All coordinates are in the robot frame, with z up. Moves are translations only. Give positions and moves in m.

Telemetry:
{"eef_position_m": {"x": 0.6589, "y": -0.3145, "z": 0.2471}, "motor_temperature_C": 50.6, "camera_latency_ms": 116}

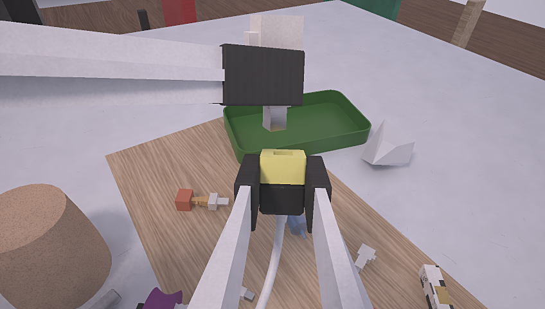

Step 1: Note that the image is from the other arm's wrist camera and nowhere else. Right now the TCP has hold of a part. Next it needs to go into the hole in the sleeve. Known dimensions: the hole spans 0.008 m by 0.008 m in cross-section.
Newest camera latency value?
116 ms
